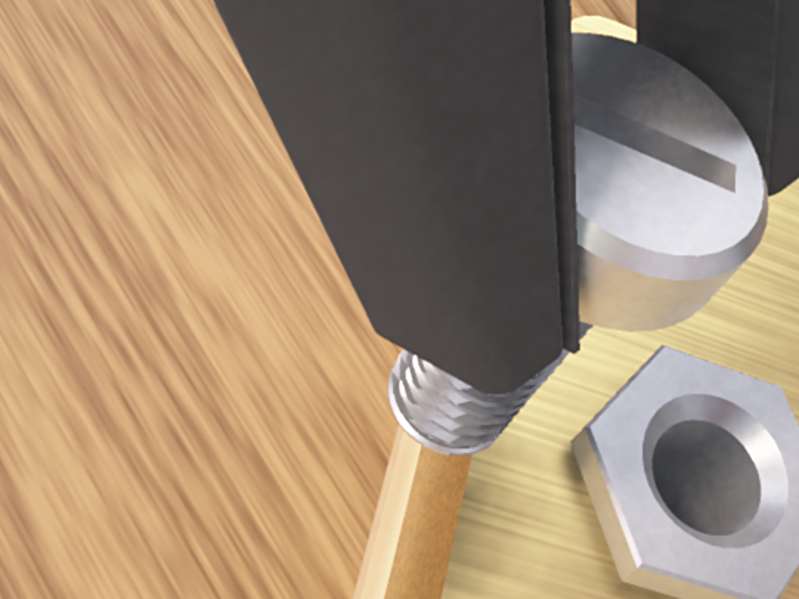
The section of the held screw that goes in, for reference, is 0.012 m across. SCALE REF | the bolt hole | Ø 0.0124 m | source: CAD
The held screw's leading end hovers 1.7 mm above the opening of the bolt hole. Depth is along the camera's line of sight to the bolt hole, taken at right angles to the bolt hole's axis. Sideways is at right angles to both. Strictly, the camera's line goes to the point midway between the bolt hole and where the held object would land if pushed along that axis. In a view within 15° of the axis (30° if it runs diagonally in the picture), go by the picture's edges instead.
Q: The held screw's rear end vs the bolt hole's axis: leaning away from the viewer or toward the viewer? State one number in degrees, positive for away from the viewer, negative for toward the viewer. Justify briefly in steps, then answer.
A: Tip at [446, 399]
30 mm back along its center line: [590, 207]
If it were straight, that would be at [572, 221]
The difference has a component of 24.2 px away from the viewer
At about 9.99 px/mm, that's 24.2 / 9.99 = 2.4 mm
Its rear end leans asin(2.4 / 30) = 5° that way, so its tip points toward the viewer
=> 5
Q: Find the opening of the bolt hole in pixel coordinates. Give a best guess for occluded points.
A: [716, 468]
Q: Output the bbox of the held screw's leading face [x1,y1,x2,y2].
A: [386, 345, 504, 456]
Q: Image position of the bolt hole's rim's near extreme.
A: [684, 508]
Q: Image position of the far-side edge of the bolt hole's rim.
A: [746, 430]
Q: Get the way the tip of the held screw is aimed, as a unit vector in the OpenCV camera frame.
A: [-0.46, 0.60, 0.65]
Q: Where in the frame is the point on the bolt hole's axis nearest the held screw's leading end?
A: [724, 461]
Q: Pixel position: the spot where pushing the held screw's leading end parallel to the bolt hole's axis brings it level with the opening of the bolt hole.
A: [440, 407]
